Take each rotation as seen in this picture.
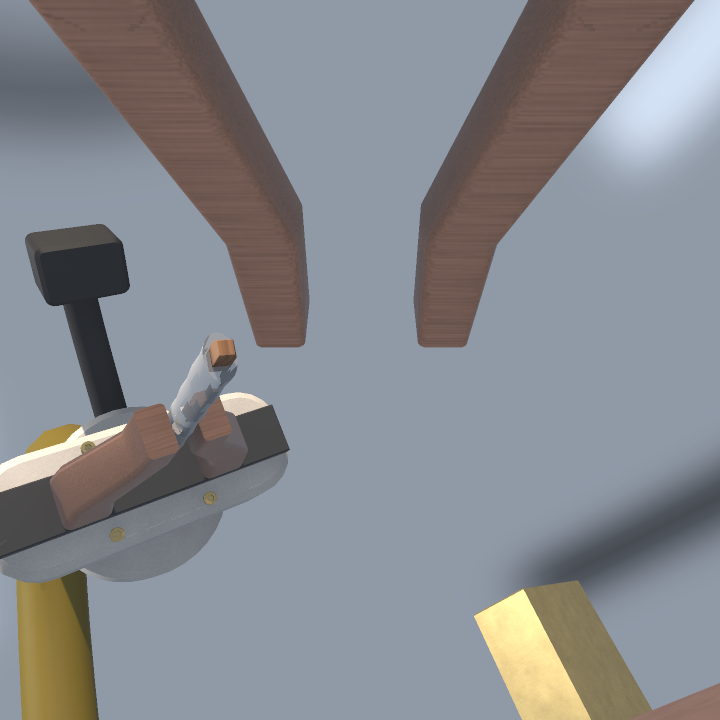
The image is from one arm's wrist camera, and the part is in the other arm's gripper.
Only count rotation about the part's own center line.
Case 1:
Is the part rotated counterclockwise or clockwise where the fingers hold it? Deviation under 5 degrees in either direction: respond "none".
clockwise
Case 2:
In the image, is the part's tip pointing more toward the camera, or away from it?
toward
